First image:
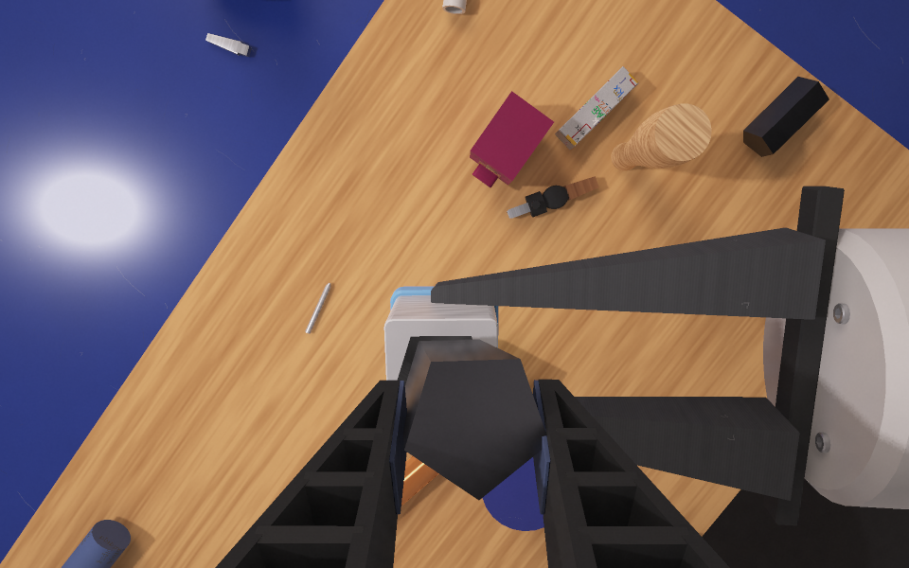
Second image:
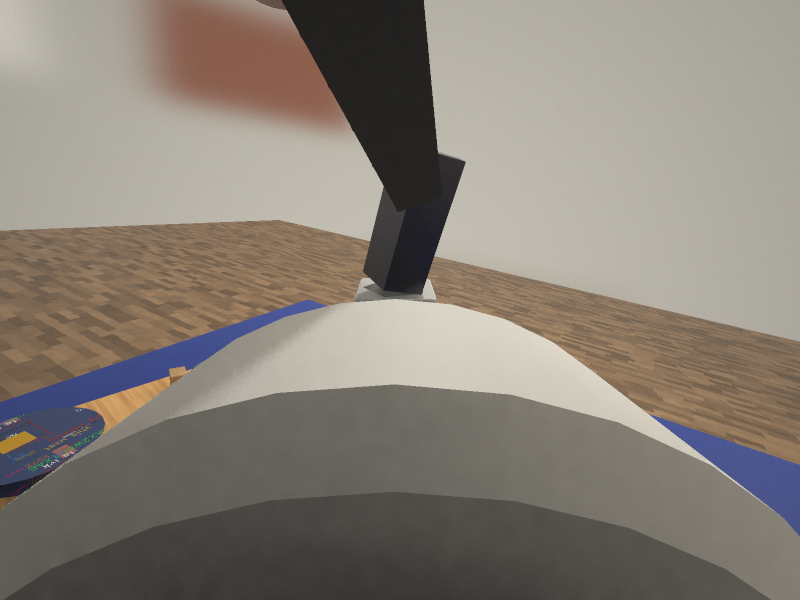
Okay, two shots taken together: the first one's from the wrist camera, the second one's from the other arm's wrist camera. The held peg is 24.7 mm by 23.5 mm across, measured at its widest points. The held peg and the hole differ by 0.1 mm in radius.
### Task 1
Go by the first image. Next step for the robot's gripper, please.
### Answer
Tilt the held peg's rear end 6 degrees left and 15 degrees to the far side, pivoting on its tip. Move the held peg 2 mm left. Then guide it straight in.
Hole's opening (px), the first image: (441,375)
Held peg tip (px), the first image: (450,381)
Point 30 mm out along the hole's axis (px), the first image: (436,430)
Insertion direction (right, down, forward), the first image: [0.02, -0.23, 0.97]
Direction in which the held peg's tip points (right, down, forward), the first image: [-0.10, 0.03, 0.99]
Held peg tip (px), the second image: (395,280)
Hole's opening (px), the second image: (395,287)
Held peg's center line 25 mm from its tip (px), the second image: (412,218)
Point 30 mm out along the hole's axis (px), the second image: (396,210)
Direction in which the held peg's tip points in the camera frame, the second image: [-0.27, 0.87, 0.42]
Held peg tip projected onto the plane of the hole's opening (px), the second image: (394,289)
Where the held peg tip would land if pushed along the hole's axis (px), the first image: (450,376)

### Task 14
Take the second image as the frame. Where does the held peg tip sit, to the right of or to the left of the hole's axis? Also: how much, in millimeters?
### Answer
0 mm

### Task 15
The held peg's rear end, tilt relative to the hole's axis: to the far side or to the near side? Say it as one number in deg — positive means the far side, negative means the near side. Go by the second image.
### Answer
-7
